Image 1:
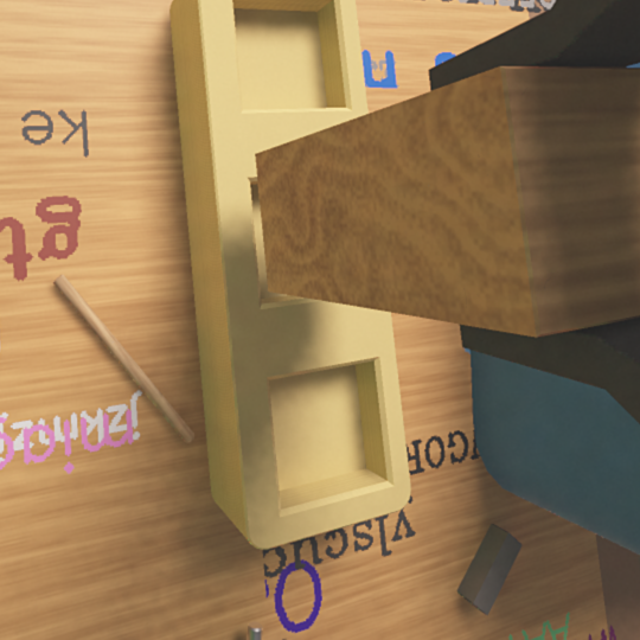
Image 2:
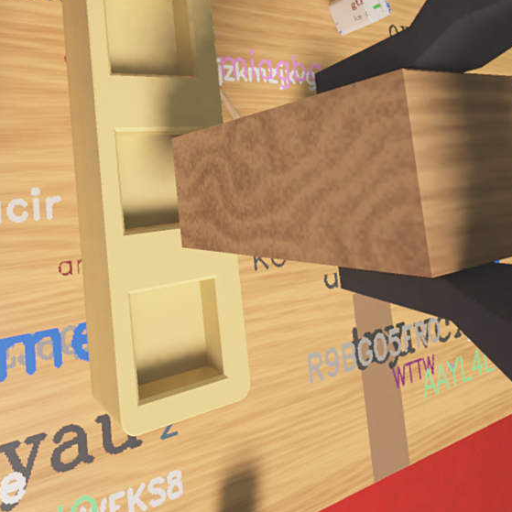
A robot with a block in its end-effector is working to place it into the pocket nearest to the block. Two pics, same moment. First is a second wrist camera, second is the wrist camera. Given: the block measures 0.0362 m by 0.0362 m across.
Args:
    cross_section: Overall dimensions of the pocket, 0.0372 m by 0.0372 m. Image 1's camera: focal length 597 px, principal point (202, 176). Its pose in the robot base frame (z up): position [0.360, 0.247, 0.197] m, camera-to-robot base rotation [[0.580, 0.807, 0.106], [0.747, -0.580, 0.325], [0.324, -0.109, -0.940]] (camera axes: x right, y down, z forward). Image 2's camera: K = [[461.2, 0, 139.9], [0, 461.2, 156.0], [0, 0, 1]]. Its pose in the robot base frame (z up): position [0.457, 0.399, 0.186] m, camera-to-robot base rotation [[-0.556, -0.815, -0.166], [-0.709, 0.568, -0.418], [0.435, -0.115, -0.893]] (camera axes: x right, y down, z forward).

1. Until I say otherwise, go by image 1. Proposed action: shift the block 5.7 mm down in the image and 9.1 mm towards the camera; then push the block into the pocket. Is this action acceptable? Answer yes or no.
No. That move goes the wrong way. Shift the block 5.7 mm down in the image and 9.1 mm away from the camera. Then push it straight in.

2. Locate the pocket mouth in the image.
(311, 236)

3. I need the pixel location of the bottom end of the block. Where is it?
(321, 216)

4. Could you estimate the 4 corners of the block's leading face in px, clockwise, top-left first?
(255, 155), (368, 150), (383, 274), (268, 289)

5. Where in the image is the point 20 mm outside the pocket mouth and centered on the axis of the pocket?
(346, 235)

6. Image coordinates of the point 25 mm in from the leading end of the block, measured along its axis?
(375, 211)

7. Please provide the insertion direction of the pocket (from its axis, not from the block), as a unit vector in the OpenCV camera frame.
[-0.32, 0.11, 0.94]

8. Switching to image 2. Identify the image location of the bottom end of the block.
(220, 188)

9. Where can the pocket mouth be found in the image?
(165, 177)

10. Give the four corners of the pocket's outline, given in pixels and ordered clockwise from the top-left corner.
(117, 131), (201, 129), (210, 221), (126, 231)

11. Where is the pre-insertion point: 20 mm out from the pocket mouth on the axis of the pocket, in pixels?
(193, 173)

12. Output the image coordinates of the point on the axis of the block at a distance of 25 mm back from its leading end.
(269, 184)

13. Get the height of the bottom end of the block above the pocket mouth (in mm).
22.5

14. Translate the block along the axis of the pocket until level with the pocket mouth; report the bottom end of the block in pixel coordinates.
(187, 191)

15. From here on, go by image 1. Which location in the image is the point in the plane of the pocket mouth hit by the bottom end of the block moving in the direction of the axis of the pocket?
(284, 220)
